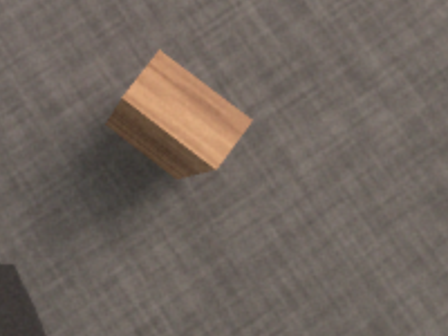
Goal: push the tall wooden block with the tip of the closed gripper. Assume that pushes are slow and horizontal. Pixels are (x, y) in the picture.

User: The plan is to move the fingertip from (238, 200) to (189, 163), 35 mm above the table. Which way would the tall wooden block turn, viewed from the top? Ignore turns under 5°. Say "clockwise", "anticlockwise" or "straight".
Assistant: clockwise

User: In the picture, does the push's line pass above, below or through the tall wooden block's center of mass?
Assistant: Below it

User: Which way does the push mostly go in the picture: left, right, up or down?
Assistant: left
